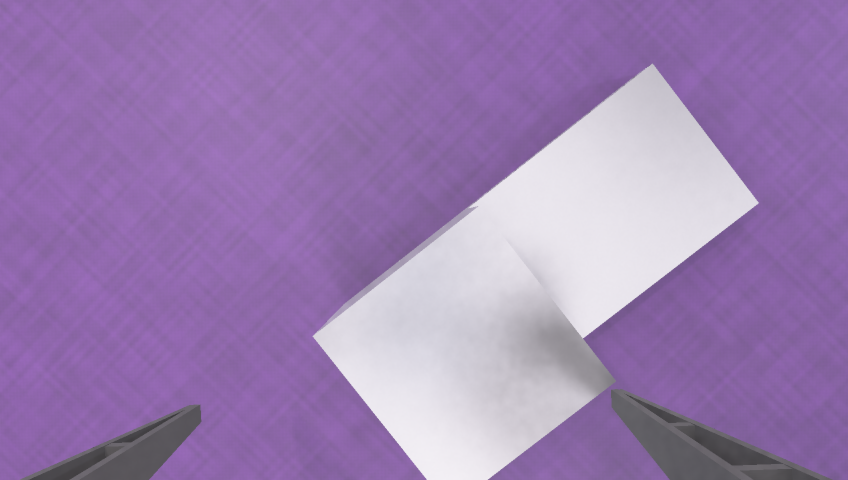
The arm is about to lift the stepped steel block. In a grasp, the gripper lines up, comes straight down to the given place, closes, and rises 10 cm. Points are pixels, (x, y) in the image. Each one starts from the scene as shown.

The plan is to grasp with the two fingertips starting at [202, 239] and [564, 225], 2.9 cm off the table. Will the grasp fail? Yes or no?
Yes

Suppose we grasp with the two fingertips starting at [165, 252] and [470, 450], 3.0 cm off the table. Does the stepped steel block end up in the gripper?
No.
